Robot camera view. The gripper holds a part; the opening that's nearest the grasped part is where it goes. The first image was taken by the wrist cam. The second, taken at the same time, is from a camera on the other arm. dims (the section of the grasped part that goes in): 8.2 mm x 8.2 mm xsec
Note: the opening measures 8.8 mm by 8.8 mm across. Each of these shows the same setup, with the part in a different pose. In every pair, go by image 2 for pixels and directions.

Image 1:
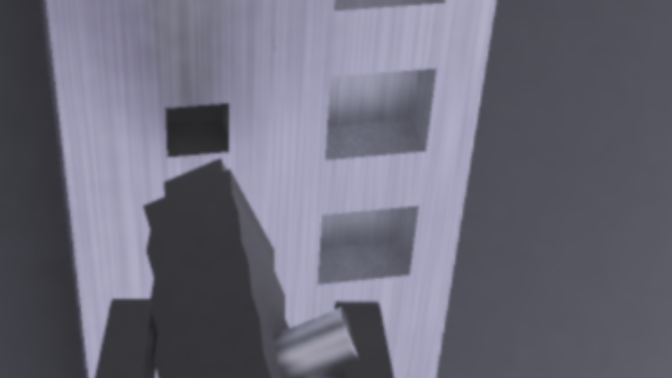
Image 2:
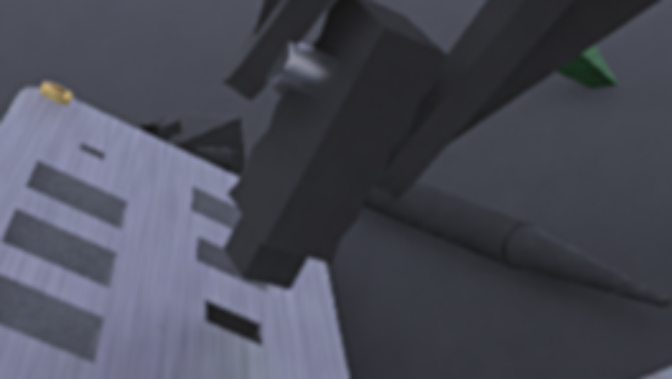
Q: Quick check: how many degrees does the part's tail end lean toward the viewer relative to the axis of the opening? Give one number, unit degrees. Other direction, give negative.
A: 3
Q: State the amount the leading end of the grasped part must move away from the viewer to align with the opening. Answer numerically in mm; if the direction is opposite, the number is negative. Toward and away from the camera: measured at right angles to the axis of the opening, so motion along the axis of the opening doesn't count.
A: -3.9
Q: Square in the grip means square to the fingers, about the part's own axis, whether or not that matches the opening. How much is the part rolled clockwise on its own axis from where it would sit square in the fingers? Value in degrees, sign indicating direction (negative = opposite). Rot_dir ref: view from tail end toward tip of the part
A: -23
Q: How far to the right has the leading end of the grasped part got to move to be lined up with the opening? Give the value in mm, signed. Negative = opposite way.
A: 0.8
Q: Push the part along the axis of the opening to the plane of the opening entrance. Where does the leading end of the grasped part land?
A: (232, 312)
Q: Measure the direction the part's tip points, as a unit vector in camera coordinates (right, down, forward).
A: [-0.52, 0.83, 0.21]

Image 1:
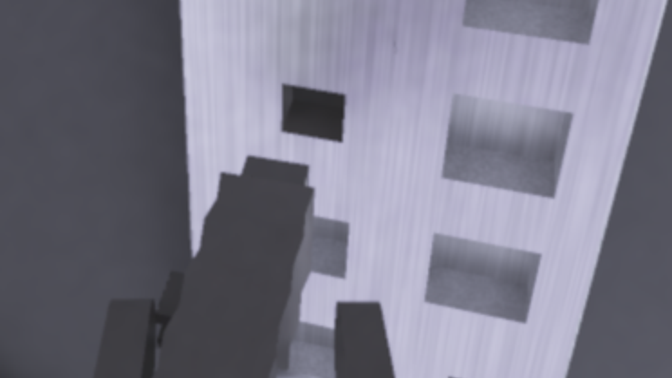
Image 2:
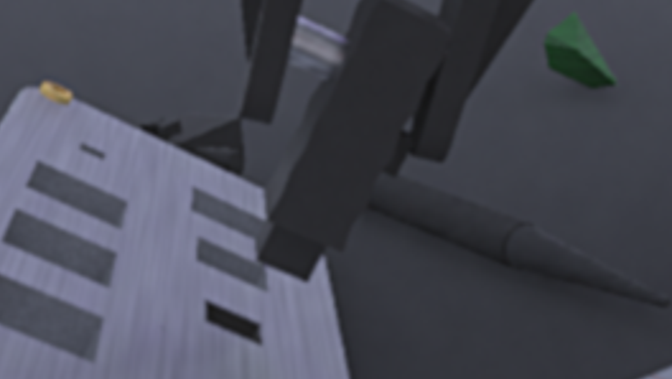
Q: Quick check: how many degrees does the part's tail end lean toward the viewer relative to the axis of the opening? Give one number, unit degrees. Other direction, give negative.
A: 0
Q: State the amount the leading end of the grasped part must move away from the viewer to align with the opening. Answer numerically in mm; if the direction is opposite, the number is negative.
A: -4.4
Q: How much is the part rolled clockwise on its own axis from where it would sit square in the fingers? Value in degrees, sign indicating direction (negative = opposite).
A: 0
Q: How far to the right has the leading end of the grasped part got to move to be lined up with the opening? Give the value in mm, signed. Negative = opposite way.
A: -1.7
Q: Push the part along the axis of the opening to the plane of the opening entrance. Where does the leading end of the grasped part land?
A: (249, 319)
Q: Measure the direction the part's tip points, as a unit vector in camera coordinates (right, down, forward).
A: [-0.48, 0.86, 0.17]
